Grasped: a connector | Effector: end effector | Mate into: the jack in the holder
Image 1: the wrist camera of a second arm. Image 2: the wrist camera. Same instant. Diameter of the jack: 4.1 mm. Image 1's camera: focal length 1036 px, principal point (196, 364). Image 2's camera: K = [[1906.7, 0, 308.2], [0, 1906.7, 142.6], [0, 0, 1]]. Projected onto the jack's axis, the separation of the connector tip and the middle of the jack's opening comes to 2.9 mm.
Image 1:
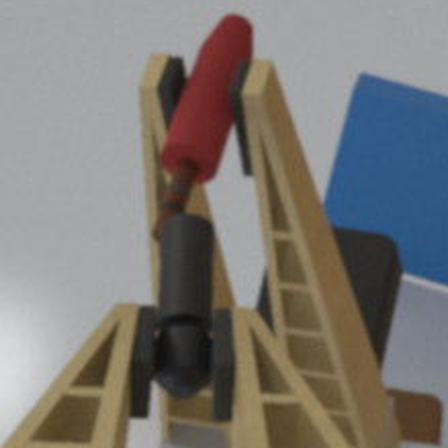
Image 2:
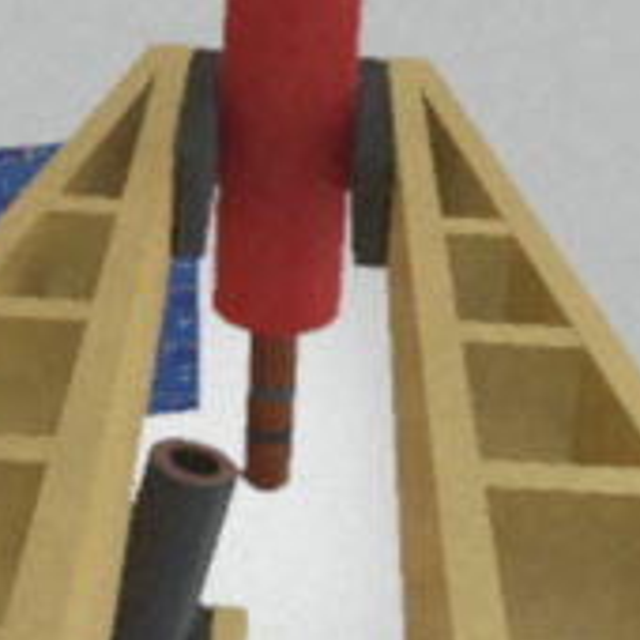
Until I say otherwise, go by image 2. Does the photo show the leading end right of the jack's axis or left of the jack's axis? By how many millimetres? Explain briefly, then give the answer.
Leading end at (266, 484), jack at (194, 462)
Gap along the axis ≈ 2.9 mm
Pushed straight in, it lands at (254, 518)
Its miss has a component of 74.7 px right
Scale that way ≈ 13.92 px/mm
Offset = 74.7 / 13.92 = 5.4 mm
Answer: 5.4 mm right
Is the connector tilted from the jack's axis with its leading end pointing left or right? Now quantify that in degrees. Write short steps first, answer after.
Leading end at (266, 484)
30 mm back along its center line: (288, 83)
If it were straight, that would be at (391, 91)
The difference has a component of 100.6 px left
At about 15.48 px/mm, that's 100.6 / 15.48 = 6.5 mm
Its tail end leans asin(6.5 / 30) = 13° that way, so its leading end points right
Answer: 13 degrees right
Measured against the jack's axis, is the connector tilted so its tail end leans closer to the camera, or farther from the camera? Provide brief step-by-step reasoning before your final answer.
If it were straight, the connector would be seen about 62° from end-on
It's seen about 57° from end-on
Its tail end leans 62 - 57 = 5° closer to the camera, so its leading end points farther from the camera
Answer: closer
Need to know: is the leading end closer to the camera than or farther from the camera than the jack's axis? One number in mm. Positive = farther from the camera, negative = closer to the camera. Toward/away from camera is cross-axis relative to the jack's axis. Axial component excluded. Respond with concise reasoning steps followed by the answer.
Image 2: leading end at (266, 484), jack at (194, 462)
Image 1: leading end at (162, 239), jack at (188, 229)
Let g be the gap along the axis, d the offset away from image 2's camera, and s the offset to the right in image 2
s ≈ 5.4 mm
In image 2 it looks 0.0 mm out along the axis: 0.88 g + 0.47 d - 0.01 s = 0.0
In image 1 it looks -3.5 mm across the axis (right is positive): -0.3 d - 0.95 s = -3.5
Solving: g = 3.0 mm, d = -5.4 mm
Answer: -5.4
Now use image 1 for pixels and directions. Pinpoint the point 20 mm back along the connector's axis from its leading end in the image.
(199, 133)
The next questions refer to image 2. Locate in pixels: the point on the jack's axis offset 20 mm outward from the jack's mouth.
(269, 217)
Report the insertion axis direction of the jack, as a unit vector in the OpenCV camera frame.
[-0.28, 0.91, 0.31]
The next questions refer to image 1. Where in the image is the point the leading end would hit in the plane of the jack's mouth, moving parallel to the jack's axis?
(161, 257)
